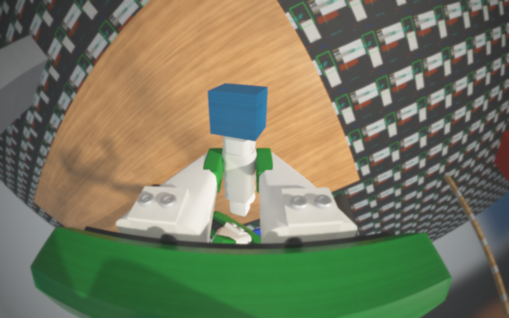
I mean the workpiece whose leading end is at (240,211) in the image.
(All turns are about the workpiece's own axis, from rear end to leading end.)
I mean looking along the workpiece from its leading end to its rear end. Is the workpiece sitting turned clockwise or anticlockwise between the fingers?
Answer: anticlockwise

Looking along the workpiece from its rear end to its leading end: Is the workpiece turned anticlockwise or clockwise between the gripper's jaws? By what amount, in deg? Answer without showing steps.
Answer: 20° clockwise

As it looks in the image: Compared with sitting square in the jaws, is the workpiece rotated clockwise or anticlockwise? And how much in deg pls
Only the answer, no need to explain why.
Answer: 20° clockwise

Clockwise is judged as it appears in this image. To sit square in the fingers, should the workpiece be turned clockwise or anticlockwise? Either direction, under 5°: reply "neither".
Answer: anticlockwise
